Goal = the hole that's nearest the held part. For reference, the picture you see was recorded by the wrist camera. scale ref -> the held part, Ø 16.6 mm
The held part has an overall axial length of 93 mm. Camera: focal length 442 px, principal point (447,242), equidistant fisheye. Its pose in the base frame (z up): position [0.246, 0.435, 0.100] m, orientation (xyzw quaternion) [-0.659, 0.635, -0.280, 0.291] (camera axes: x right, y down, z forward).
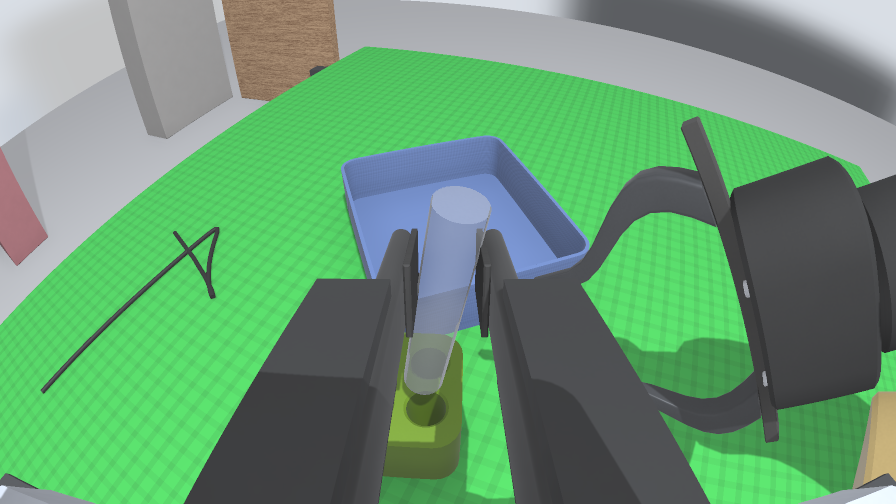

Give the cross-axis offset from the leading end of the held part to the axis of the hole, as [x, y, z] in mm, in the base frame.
[-6.2, -1.0, 0.0]
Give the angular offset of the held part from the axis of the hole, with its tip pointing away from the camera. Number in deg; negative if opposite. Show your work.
If it were straight, the held part would be seen about 30° from end-on
It's seen about 30° from end-on
Its back end leans 30 - 30 = 0°
So: 0
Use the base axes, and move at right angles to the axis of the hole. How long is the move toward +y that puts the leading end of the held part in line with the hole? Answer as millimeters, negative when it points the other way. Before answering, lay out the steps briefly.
Move to the right ≈ 0.1 mm, along [0.14, -0.99, 0.00]
Move further from the camera ≈ -6.3 mm, along [0.99, 0.14, 0.00]
y: 0.1 × -0.99 + -6.3 × 0.14 = -1.0 mm
So: -1.0
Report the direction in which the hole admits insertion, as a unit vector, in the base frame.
[0.00, 0.00, -1.00]
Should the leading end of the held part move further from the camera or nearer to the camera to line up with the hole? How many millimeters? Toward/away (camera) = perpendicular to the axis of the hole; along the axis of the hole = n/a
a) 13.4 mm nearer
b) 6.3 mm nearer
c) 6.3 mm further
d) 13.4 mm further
b
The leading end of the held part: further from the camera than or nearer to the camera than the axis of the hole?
further
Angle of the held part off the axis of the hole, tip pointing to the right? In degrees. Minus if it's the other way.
-9
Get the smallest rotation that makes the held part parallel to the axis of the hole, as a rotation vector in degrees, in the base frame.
[-9, 0, 0]
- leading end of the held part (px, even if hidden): (423,378)
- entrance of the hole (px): (426,407)
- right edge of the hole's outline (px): (446,405)
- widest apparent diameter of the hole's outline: 40 px
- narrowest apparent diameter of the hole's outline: 35 px
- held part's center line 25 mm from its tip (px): (430,346)
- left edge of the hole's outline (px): (406,408)
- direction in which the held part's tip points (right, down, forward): [-0.15, 0.73, 0.67]
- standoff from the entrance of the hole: 14.9 mm
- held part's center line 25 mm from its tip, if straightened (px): (420,345)
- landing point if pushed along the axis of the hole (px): (424,395)
